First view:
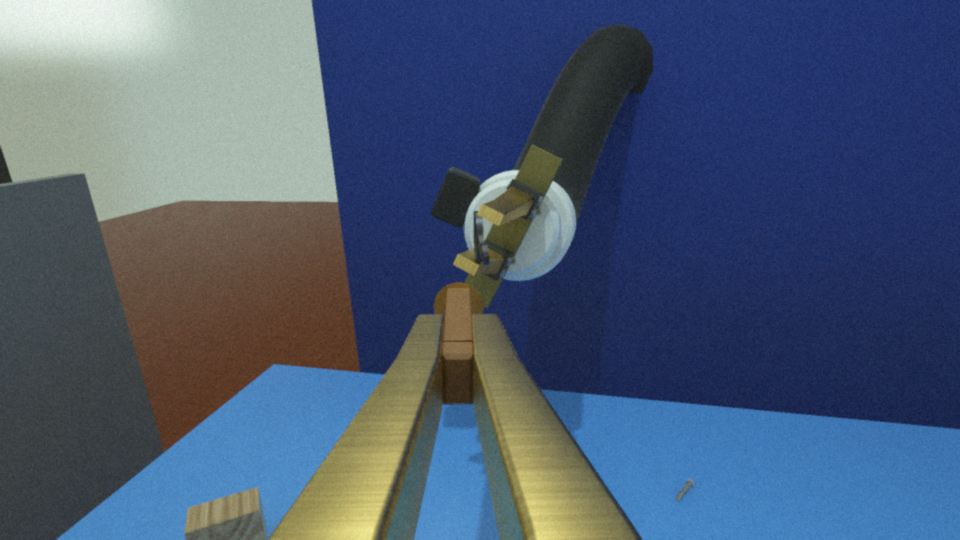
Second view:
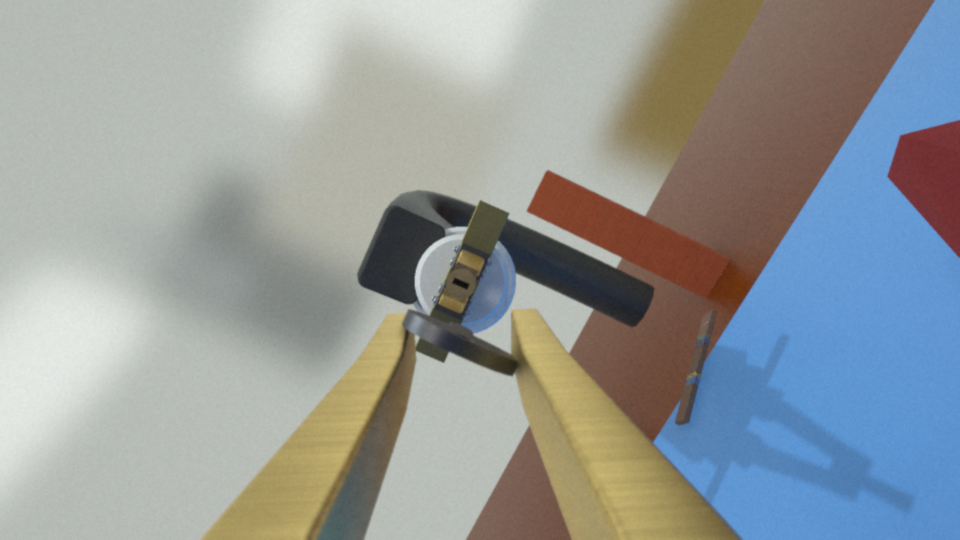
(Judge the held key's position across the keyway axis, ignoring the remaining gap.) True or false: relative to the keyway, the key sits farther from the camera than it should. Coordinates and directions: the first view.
True
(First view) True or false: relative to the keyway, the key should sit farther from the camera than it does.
False
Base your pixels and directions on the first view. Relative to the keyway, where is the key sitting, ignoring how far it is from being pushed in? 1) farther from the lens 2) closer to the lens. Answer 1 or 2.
1
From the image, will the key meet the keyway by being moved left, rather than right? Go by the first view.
Yes
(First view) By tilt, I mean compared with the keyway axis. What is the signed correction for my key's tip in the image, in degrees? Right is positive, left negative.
-2.4°
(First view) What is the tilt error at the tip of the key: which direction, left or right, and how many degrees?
Right, 2.4°
